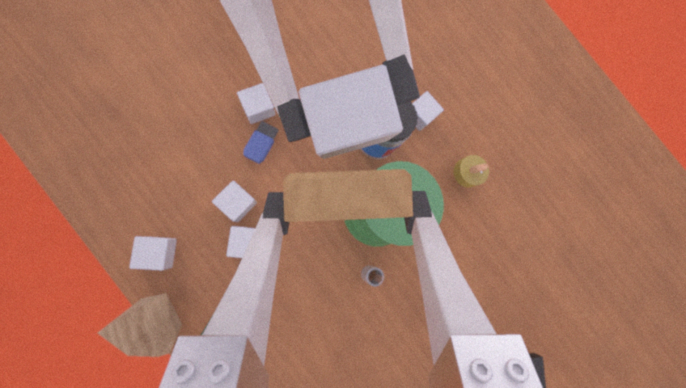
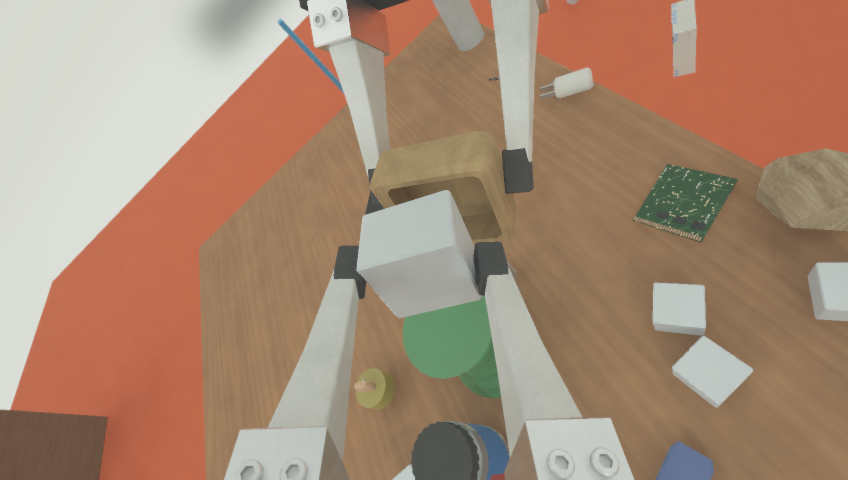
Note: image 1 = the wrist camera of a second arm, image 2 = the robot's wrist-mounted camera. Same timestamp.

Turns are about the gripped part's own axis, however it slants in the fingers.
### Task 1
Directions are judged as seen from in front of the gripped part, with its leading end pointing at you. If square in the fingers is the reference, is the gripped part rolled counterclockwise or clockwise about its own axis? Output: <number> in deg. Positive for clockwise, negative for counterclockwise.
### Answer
21
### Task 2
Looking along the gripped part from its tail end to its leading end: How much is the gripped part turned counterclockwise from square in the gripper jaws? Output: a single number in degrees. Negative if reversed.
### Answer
21
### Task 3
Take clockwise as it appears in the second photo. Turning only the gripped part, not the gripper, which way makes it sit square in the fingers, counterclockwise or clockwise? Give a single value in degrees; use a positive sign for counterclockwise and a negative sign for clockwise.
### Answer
-21
